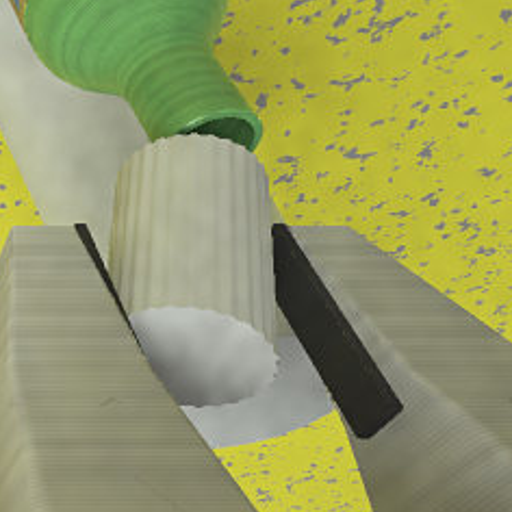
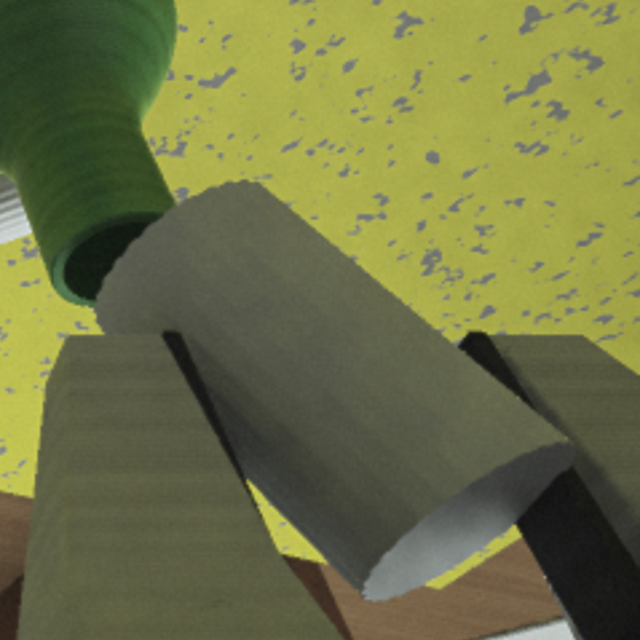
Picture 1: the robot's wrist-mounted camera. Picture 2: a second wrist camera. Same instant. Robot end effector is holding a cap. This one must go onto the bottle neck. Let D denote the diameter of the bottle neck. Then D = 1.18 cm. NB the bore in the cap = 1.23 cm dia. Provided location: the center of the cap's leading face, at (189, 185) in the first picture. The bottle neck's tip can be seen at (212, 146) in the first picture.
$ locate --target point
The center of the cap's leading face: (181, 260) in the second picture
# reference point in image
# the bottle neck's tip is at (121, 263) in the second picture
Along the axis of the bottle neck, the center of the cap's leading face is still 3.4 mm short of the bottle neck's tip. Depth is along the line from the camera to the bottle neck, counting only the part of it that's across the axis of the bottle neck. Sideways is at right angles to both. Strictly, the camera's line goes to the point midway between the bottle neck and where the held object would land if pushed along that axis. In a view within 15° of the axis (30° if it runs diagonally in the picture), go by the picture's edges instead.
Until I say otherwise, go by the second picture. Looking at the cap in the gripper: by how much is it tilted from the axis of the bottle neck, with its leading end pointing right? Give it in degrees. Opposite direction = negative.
-19
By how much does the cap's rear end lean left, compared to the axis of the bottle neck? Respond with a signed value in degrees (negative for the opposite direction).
-19
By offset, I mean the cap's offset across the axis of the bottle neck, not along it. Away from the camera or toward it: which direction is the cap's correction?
Away from the camera.
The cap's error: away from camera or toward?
Toward the camera.
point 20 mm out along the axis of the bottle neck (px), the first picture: (288, 265)
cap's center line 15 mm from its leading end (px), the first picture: (187, 268)
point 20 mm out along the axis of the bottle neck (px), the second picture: (198, 447)
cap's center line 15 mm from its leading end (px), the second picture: (318, 387)
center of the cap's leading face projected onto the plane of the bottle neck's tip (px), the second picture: (168, 232)
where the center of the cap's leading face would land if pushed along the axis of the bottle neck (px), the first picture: (178, 167)
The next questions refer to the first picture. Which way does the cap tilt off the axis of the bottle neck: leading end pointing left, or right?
right
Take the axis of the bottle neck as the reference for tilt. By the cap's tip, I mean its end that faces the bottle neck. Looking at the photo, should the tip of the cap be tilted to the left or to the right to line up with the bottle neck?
To the left.
